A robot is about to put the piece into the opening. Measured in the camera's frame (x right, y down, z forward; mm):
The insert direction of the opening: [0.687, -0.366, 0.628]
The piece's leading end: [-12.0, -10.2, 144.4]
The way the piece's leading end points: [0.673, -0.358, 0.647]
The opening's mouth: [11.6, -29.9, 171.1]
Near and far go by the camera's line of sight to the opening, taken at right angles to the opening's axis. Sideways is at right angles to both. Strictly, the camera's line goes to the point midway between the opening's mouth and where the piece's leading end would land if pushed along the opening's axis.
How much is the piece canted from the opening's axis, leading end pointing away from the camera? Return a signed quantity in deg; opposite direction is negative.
1
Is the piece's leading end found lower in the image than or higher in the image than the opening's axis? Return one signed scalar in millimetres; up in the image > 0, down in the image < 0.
-6
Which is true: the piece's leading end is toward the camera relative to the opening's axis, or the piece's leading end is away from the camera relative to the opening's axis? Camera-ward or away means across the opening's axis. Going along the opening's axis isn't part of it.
toward
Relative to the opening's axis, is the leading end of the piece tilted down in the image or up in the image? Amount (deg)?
0 deg
